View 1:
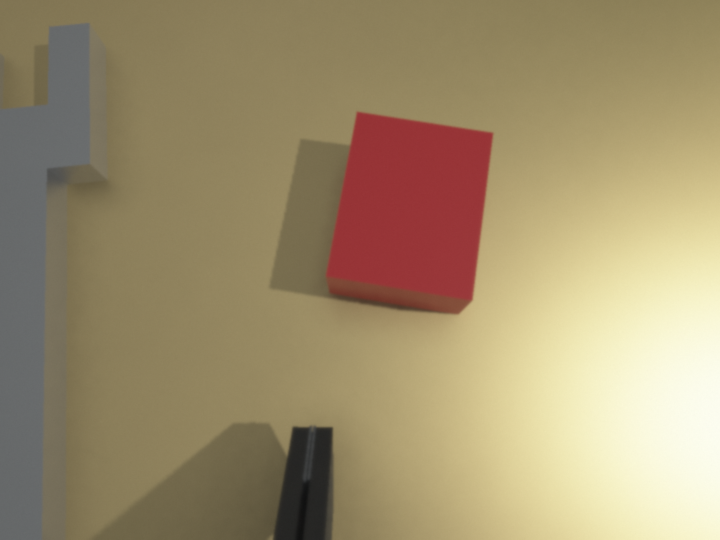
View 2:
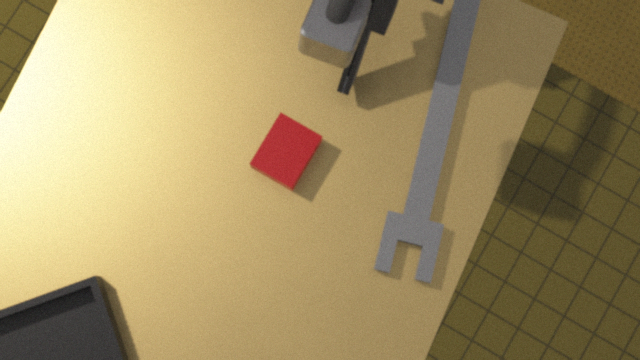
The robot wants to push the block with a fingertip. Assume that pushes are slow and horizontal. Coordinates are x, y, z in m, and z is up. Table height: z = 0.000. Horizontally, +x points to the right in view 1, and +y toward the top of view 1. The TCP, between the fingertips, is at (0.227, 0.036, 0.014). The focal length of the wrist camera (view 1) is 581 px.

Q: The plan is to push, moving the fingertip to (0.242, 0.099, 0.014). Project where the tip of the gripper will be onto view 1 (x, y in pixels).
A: (374, 211)

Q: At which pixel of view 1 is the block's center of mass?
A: (408, 215)

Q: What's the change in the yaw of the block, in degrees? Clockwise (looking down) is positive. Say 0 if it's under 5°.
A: 26
